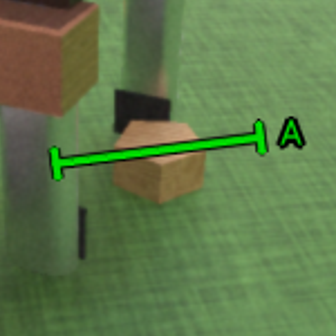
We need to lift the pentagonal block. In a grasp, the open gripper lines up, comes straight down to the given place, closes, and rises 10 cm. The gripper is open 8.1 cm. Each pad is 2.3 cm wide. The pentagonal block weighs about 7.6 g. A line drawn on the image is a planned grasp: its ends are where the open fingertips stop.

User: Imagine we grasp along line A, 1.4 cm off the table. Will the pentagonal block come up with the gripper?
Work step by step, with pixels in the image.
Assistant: Open fingertips: (56, 163) and (260, 137)
Way in: clear.
The fingers overlap it by 0.3 cm from their tips.
Width at the pads: 3.1 cm
Once gripped, the pads press on it head-on.
Weight: about 7.6 g
Center of mass: (158, 159), 0.2 cm horizontally from the middle of where it's gripped
The pads can hold that.
Answer: Yes
